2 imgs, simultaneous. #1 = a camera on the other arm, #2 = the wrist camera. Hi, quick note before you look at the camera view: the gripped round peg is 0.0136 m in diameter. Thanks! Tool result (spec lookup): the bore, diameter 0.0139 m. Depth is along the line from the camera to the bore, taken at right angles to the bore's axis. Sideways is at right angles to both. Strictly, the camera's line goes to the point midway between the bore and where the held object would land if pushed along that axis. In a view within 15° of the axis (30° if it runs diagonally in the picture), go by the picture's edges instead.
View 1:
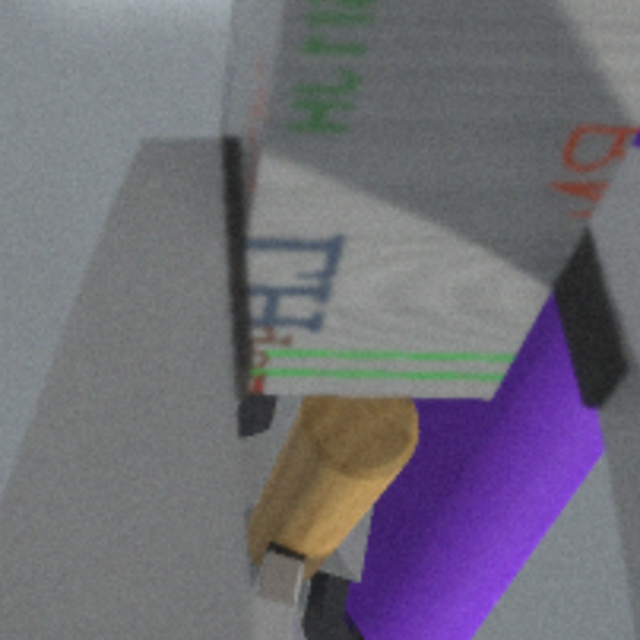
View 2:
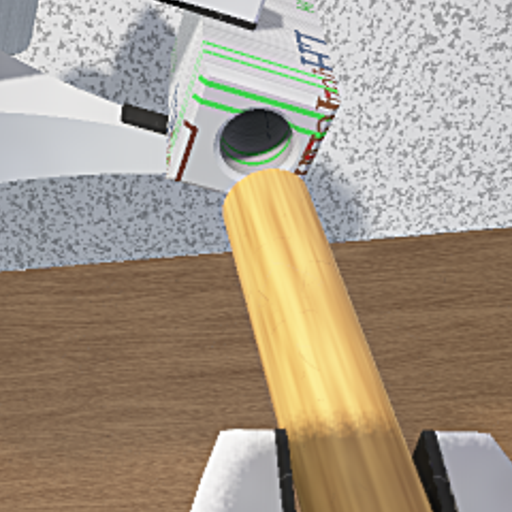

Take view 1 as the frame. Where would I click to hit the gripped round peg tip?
[361, 417]
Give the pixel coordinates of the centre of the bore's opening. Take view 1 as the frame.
[341, 269]
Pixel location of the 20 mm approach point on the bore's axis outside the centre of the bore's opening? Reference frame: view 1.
[314, 365]
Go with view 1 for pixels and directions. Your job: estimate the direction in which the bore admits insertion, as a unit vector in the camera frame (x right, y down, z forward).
[0.01, -0.65, -0.76]
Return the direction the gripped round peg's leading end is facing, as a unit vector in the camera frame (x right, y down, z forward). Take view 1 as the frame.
[0.01, -0.53, -0.85]
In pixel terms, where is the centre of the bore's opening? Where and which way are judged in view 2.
[256, 147]
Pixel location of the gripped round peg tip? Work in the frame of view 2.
[264, 202]
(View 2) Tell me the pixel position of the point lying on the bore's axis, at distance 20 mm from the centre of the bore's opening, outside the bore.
[263, 211]
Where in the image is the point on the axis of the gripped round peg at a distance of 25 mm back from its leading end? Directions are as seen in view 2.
[301, 316]
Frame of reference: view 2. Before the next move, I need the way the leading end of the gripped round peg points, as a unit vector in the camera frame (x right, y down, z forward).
[-0.13, -0.78, 0.61]
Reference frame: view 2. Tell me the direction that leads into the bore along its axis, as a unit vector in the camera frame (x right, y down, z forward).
[0.01, -0.76, 0.65]
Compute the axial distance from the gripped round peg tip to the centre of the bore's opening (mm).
27.1 mm
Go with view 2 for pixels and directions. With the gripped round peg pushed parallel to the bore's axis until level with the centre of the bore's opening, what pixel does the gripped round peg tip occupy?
[255, 113]
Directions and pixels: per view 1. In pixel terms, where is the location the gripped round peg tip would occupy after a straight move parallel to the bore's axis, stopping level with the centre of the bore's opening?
[407, 293]
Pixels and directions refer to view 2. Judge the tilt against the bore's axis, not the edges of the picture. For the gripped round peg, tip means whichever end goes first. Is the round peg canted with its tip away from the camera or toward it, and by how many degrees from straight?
Tip toward the camera, 4°
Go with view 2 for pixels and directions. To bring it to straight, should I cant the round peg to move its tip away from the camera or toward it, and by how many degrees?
Tip away from the camera, 4°
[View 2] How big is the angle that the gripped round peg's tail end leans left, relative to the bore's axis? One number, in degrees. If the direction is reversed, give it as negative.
-8
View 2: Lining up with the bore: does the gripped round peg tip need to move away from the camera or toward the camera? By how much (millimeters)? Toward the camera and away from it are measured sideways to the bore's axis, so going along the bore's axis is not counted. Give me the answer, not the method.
away, 6.6 mm
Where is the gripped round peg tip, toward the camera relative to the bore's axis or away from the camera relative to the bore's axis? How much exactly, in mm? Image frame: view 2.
toward, 6.6 mm
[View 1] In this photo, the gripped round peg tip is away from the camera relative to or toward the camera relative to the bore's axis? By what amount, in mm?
toward, 0.2 mm
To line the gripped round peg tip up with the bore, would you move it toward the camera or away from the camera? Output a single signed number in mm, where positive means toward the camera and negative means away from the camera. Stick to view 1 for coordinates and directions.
-0.2
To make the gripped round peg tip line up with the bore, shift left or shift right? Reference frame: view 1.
left
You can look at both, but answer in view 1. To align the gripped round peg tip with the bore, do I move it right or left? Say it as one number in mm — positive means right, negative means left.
-6.7
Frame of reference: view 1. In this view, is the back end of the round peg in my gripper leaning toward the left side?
Yes
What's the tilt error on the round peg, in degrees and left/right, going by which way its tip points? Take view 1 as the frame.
3° right
